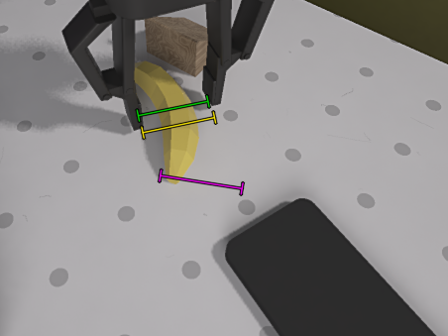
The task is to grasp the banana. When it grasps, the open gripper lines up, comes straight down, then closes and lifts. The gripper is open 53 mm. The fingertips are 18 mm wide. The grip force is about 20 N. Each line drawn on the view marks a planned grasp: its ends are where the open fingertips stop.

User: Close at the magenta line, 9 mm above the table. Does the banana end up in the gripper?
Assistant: No.
